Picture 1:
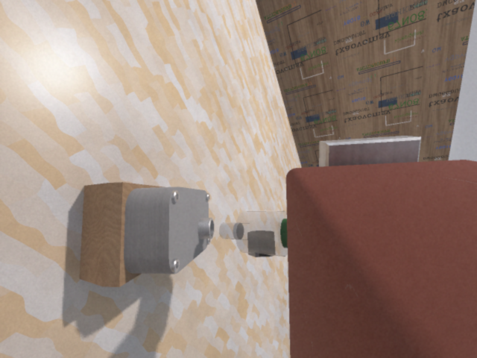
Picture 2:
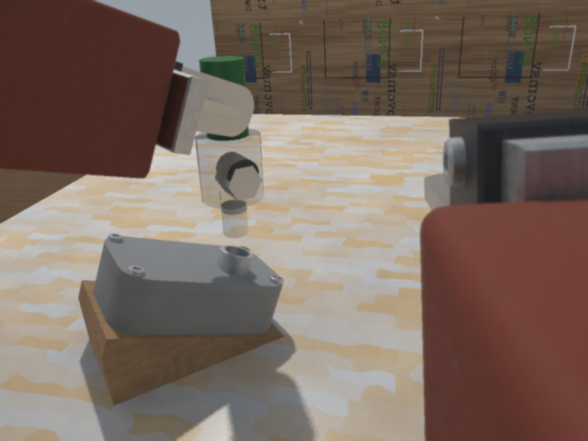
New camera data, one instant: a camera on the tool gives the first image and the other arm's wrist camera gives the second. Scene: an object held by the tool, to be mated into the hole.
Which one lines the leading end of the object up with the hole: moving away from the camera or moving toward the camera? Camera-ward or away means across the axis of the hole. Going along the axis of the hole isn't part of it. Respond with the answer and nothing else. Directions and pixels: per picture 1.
away
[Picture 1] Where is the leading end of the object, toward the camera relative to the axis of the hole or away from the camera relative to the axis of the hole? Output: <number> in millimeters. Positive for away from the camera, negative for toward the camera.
-4
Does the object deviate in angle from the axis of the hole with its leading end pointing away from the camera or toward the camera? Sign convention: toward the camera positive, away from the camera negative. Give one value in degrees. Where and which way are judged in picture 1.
-21
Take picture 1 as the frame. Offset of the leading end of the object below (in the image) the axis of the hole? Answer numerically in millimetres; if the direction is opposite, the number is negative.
2
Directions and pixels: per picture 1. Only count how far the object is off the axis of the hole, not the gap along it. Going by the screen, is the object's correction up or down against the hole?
The correction is up on the screen.
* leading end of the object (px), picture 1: (223, 230)
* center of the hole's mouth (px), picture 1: (212, 228)
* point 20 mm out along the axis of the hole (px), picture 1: (239, 227)
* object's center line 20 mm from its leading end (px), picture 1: (248, 231)
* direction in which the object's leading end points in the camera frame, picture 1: [-0.87, 0.09, 0.48]
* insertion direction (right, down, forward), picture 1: [-0.99, 0.05, 0.13]
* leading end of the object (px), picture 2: (236, 233)
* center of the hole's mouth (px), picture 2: (237, 251)
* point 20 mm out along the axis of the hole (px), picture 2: (249, 209)
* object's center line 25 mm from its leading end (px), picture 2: (231, 179)
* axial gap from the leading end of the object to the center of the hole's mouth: 9 mm
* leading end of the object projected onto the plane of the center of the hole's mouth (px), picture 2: (230, 251)
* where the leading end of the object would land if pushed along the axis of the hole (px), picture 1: (210, 230)
